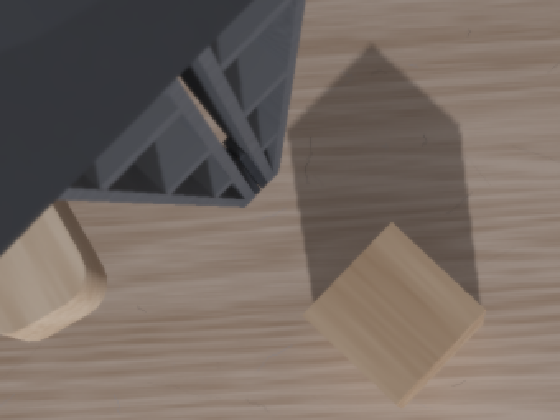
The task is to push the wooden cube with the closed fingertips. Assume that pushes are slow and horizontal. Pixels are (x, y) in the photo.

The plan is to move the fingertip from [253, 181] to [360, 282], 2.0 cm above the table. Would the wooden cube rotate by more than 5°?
No
